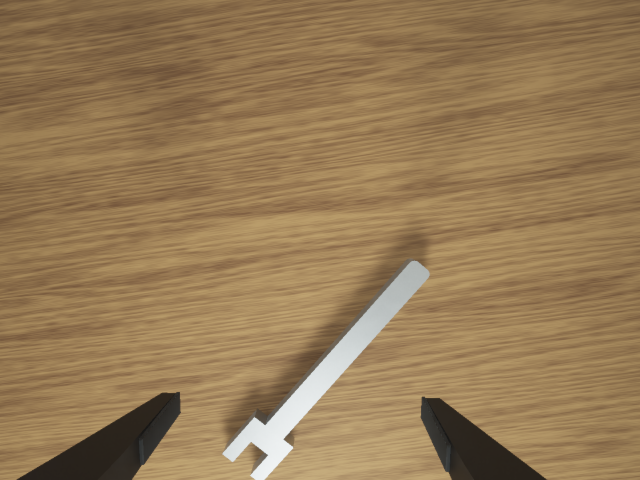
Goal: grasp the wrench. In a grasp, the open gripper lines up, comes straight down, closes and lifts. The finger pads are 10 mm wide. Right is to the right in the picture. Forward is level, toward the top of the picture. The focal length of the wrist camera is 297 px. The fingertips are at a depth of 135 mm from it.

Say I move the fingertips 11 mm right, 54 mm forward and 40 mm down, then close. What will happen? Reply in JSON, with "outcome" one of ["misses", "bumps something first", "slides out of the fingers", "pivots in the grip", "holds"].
{"outcome": "bumps something first"}
